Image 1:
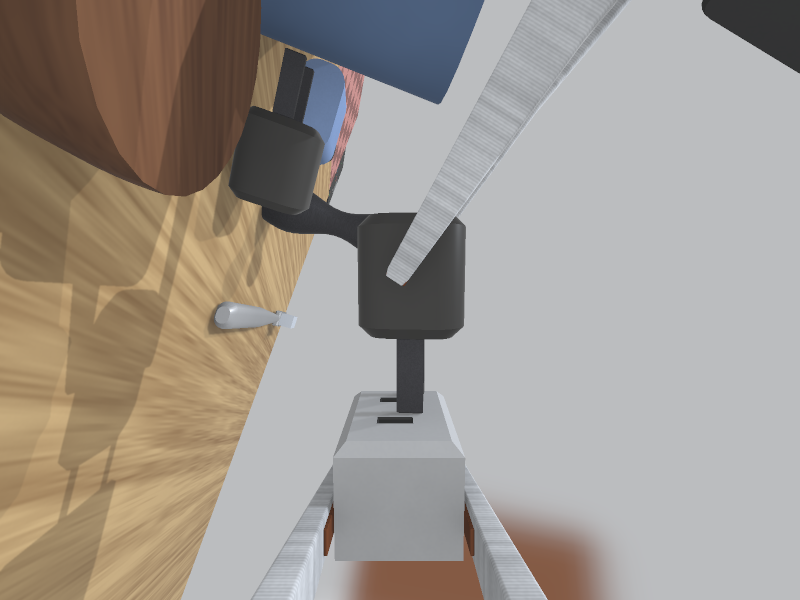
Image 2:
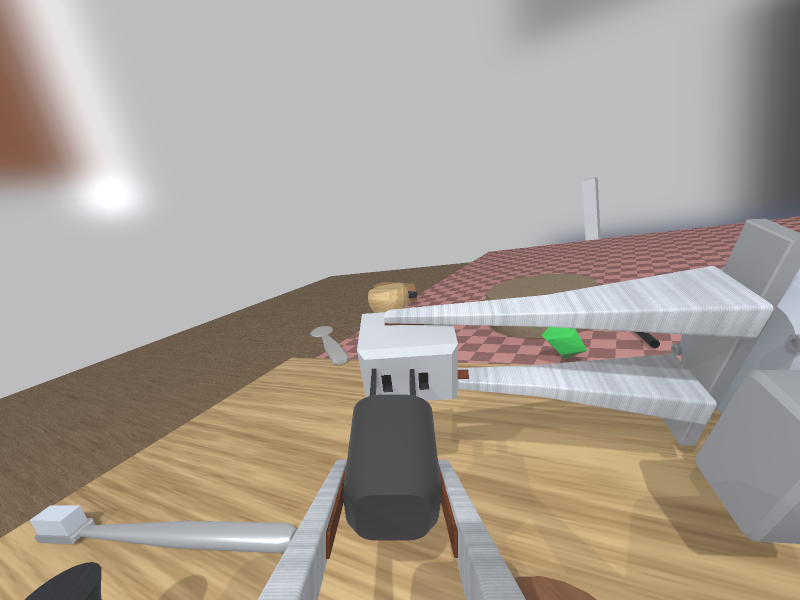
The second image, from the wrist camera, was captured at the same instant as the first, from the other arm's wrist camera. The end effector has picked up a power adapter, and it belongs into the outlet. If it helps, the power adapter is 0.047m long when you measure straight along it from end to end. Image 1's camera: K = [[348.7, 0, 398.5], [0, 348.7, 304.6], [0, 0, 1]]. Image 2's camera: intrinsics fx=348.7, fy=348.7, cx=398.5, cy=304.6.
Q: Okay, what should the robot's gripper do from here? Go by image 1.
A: Roll the power adapter 5° anticlockwise, as seen from its back end. Shift the power adapter 4 mm to the left and 4 mm toward the viewer. Then push it straight in.
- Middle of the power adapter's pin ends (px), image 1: (411, 402)
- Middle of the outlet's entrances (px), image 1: (395, 409)
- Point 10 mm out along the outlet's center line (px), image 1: (395, 369)
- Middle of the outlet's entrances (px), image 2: (405, 382)
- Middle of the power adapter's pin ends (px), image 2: (393, 374)
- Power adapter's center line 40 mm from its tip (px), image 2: (392, 490)
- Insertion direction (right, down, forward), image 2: [-0.01, -0.54, 0.84]
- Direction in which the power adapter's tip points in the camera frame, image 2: [-0.01, -0.54, 0.84]
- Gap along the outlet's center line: 0 mm
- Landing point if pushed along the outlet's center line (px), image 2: (393, 374)
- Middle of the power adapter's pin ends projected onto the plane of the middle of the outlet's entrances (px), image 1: (411, 403)
